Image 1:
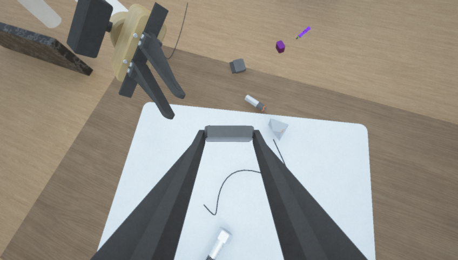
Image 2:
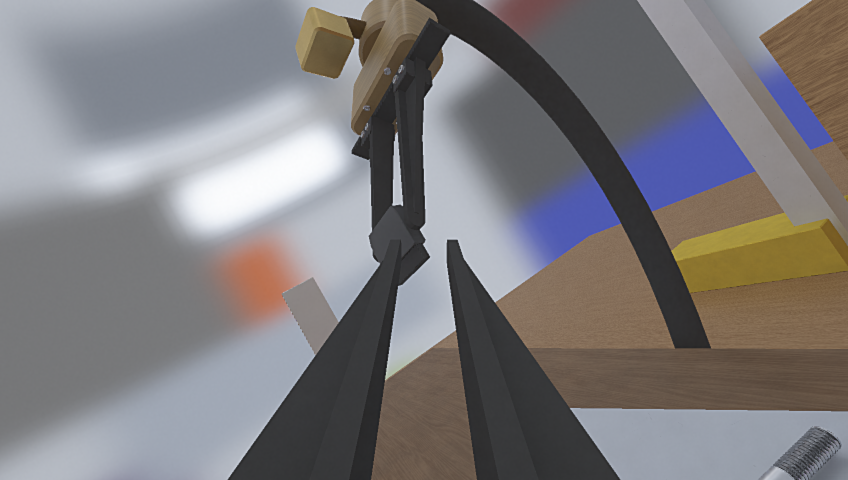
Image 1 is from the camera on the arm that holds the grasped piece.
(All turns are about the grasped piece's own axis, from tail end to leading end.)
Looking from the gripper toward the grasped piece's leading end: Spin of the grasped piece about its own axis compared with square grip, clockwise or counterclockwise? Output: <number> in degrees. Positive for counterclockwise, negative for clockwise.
0
